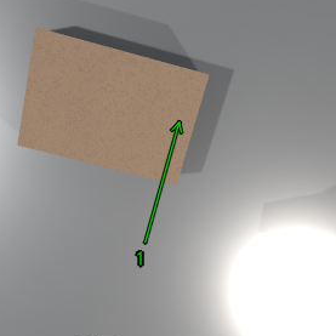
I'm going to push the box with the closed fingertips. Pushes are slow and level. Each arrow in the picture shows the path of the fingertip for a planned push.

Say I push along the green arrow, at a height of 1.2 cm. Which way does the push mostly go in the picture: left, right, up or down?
up

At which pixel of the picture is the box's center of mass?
(110, 109)

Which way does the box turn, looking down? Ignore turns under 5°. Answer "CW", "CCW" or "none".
CCW
